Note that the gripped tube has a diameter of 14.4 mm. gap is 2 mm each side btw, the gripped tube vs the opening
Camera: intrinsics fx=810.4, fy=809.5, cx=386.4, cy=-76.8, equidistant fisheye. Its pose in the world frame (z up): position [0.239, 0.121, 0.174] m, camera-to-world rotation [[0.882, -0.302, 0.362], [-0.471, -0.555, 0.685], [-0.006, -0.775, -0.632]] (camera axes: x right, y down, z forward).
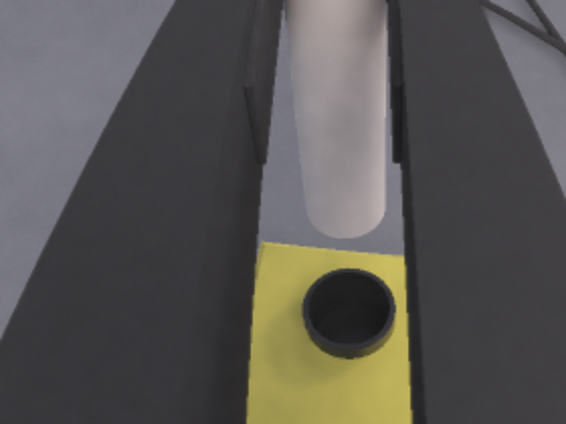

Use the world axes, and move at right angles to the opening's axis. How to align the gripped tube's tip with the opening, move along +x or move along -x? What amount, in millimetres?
-x, 1.7 mm
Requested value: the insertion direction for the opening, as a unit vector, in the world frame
[0.00, 0.00, -1.00]
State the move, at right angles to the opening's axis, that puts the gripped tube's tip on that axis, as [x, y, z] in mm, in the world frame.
[-1.7, -0.3, 0.0]
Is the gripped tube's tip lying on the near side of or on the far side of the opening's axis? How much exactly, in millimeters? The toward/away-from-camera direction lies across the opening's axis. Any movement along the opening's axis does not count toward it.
far side, 0.9 mm
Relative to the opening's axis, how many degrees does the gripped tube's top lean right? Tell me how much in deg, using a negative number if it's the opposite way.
1
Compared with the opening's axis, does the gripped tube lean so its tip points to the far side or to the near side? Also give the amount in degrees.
near side, 5 degrees
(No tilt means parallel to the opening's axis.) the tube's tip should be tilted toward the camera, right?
no
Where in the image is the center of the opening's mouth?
(348, 307)
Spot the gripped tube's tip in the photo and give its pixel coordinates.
(345, 206)
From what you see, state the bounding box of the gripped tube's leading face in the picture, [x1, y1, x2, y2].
[306, 176, 385, 238]
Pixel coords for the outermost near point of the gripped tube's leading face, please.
(349, 238)
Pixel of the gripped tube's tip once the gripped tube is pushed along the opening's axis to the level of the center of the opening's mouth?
(354, 303)
